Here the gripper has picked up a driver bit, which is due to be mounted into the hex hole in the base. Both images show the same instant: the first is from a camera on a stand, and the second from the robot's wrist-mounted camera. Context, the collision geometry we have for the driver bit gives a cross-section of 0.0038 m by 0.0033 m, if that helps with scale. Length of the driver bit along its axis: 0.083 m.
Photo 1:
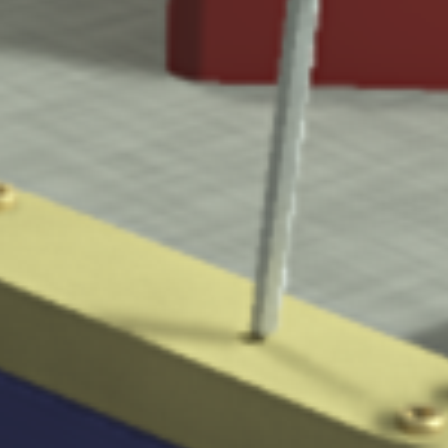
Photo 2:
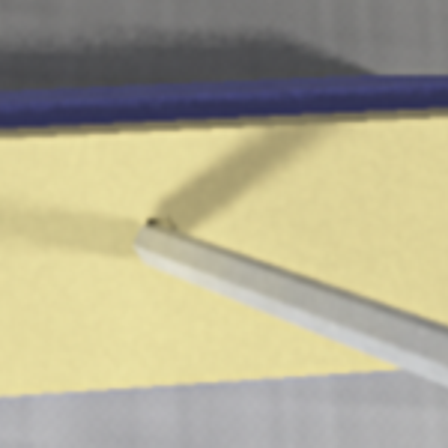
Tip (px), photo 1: (263, 330)
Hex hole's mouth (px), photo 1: (250, 337)
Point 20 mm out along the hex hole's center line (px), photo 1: (256, 186)
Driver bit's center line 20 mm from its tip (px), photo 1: (281, 176)
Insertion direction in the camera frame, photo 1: [-0.06, 0.92, 0.39]
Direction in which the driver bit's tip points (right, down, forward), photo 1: [-0.13, 0.93, 0.35]
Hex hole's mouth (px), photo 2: (161, 238)
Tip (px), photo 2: (151, 243)
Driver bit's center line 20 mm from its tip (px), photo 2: (297, 298)
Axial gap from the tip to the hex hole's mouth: 1.6 mm
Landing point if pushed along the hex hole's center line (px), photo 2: (141, 241)
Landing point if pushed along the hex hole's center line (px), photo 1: (263, 342)

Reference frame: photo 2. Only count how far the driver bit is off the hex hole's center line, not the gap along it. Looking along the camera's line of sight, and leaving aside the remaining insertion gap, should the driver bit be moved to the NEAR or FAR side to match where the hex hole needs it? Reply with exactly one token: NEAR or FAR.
FAR

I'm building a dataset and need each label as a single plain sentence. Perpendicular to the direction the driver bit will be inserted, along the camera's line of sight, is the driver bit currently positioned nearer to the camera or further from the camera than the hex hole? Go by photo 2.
It is positioned nearer to the camera.

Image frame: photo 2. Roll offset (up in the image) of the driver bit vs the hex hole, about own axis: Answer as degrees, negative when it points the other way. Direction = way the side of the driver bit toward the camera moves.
0.6

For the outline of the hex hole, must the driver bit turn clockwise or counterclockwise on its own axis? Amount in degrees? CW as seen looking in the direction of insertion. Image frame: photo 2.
0.6° counterclockwise

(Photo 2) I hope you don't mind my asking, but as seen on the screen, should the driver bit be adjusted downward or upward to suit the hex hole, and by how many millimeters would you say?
Upward, 0.6 mm

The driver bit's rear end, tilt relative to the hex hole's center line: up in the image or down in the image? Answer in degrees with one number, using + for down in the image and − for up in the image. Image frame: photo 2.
4.7

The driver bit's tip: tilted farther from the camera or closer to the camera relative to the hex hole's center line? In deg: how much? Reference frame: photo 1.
2.3° closer
